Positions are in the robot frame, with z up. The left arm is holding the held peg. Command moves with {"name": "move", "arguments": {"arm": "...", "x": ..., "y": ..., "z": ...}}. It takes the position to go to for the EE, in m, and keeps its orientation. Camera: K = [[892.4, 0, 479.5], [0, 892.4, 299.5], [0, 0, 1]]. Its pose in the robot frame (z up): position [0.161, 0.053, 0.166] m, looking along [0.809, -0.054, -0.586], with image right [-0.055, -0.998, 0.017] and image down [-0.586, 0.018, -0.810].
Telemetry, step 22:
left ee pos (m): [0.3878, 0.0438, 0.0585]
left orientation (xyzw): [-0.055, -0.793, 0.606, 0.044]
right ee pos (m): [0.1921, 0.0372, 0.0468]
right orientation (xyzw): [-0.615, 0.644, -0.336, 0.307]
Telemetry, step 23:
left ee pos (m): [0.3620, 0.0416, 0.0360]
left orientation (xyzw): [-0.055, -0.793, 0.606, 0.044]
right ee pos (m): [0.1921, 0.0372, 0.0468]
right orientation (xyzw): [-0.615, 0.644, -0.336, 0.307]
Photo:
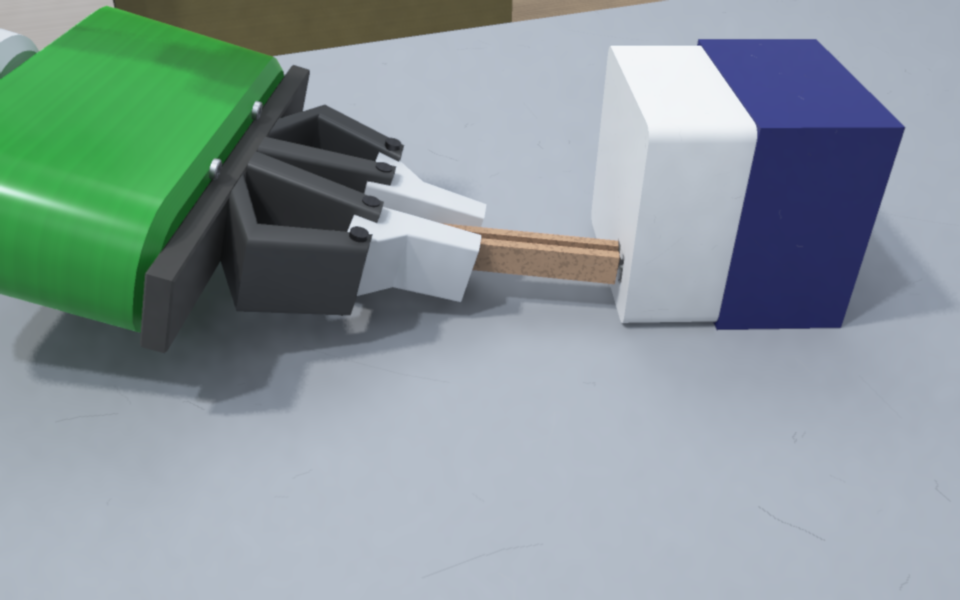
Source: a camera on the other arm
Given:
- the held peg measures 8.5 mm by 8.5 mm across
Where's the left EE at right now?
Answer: [0.3620, 0.0416, 0.0360]
